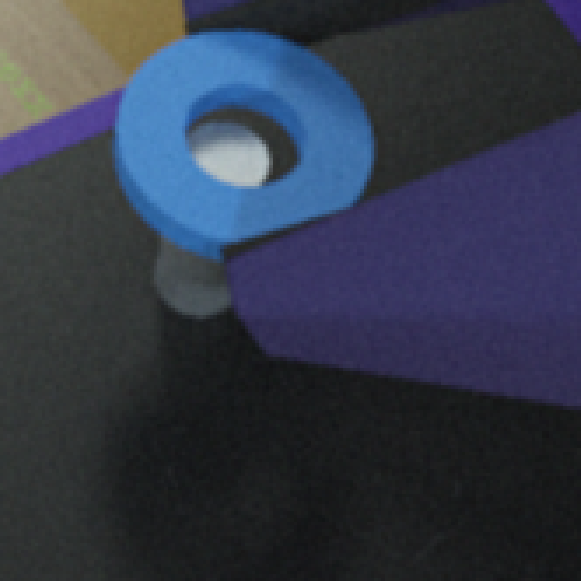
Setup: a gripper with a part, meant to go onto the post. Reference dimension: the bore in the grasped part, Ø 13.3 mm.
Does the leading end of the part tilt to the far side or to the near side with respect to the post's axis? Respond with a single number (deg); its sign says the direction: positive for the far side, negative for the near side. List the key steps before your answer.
Leading end at [240, 156]
10 mm back along its center line: [252, 103]
If it were straight, that would be at [252, 103]
The difference has a component of 0.4 px to the near side
At about 7.59 px/mm, that's 0.4 / 7.59 = 0.1 mm
Its rear end leans asin(0.1 / 10) = 1° that way, so its leading end points to the far side
So: 1
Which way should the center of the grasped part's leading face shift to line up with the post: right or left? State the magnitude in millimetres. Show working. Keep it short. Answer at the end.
Leading end at [240, 156], post at [224, 158]
Gap along the axis ≈ 0.2 mm
Pushed straight on, it lands at [239, 157]
Its miss has a component of 14.4 px right
Scale that way ≈ 9.24 px/mm
Offset = 14.4 / 9.24 = 1.6 mm
So: Left, 1.6 mm
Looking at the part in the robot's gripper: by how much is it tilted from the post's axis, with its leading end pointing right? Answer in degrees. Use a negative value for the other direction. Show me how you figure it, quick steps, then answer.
Leading end at [240, 156]
10 mm back along its center line: [252, 103]
If it were straight, that would be at [252, 103]
The difference has a component of 0.2 px right
At about 9.45 px/mm, that's 0.2 / 9.45 = 0.0 mm
Its rear end leans asin(0.0 / 10) = 0° that way
So: 0
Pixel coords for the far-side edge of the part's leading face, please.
[263, 57]
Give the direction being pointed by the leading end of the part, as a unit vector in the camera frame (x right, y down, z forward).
[-0.08, 0.66, 0.75]
